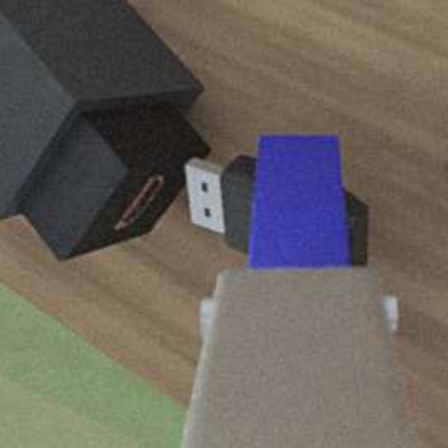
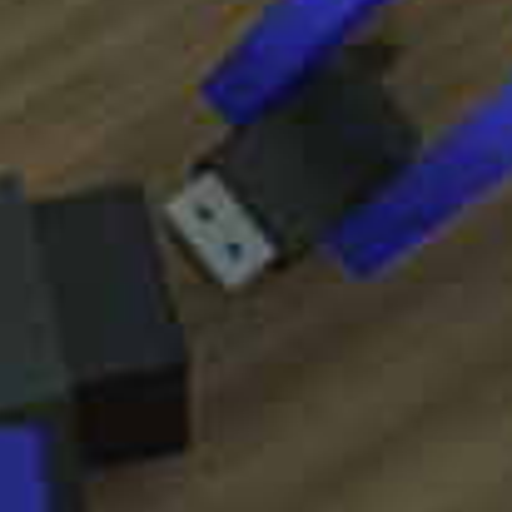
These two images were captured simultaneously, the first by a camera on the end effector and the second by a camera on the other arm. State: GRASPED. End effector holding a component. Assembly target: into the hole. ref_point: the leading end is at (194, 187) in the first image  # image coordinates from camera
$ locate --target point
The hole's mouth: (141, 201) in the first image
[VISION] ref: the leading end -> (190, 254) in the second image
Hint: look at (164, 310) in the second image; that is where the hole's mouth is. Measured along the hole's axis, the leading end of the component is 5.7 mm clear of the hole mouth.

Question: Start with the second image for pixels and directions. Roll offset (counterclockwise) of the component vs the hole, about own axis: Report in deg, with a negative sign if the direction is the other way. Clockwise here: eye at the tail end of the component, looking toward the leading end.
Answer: 22
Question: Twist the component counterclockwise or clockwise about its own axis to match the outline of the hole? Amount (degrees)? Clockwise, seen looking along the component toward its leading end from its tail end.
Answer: clockwise, 22 degrees
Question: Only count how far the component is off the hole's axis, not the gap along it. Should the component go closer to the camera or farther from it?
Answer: Closer
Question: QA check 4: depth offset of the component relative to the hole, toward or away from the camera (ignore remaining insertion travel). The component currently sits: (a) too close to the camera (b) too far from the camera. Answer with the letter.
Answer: b
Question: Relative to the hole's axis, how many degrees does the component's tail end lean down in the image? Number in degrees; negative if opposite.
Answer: -24
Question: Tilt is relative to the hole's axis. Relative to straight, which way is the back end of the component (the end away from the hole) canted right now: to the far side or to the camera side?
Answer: Far side
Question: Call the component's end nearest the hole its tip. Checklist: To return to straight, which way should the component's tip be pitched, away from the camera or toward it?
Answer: The tip should be pitched 19° away from the camera.
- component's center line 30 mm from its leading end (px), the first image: (329, 233)
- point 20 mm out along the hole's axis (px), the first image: (203, 277)
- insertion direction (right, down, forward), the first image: [-0.67, -0.70, 0.25]
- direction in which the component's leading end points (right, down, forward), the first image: [-0.89, -0.26, 0.37]
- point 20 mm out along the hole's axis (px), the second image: (315, 277)
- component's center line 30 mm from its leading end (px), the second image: (350, 129)
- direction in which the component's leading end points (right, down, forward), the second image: [-0.74, 0.59, -0.32]
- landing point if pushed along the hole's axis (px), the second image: (148, 263)
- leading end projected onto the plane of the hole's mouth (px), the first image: (176, 166)
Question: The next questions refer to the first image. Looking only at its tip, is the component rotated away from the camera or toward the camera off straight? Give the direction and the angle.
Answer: Away from the camera, 17°
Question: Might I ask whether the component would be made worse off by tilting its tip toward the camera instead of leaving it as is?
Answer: No
